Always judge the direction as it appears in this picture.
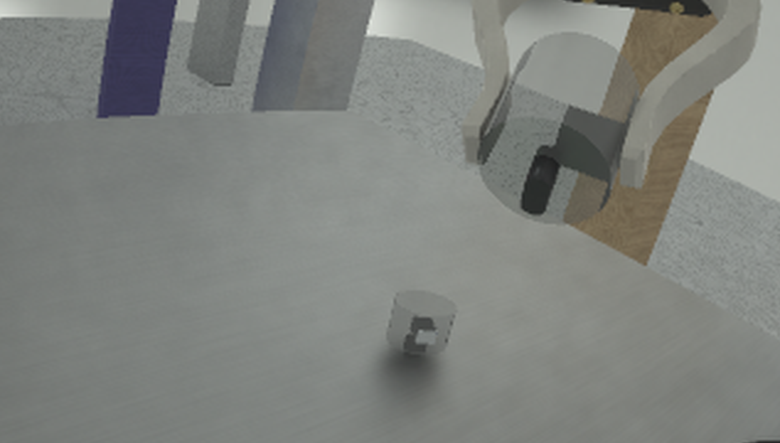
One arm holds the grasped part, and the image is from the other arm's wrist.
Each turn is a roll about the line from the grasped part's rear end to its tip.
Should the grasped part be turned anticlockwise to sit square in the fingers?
yes
